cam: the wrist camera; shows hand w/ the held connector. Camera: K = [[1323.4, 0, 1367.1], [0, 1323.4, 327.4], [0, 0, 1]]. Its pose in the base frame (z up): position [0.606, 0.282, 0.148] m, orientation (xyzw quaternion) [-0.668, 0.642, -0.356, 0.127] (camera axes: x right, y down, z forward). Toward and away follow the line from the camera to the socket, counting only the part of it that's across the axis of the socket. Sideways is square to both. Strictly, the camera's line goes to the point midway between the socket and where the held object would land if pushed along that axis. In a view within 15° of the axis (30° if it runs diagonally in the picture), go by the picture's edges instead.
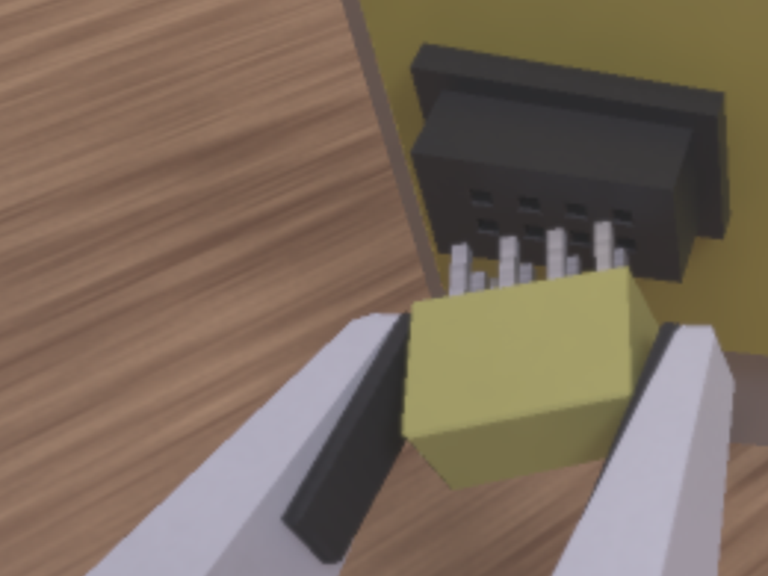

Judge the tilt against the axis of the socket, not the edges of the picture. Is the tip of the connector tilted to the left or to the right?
The tip is tilted to the left.
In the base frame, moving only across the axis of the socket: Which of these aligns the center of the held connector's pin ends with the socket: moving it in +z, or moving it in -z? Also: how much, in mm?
0 mm
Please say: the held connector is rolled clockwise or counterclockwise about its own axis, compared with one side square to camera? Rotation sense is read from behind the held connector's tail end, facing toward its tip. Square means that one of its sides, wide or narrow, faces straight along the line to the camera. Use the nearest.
counterclockwise
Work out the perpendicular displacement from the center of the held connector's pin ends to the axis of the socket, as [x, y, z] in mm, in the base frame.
[0.0, 0.0, 0.0]
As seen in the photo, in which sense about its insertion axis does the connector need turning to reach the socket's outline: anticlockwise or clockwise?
clockwise
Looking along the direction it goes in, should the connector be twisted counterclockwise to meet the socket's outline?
No.
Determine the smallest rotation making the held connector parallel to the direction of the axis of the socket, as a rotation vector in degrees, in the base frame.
[0, 0, -14]
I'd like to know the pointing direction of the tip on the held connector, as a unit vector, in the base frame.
[0.96, 0.27, 0.00]
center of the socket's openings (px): (554, 222)
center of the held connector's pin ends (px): (542, 251)
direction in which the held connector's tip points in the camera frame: [-0.33, -0.78, 0.54]
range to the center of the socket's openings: 13.3 cm
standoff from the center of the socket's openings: 3 mm
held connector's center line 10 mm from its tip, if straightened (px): (505, 344)
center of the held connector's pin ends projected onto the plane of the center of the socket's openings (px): (554, 222)
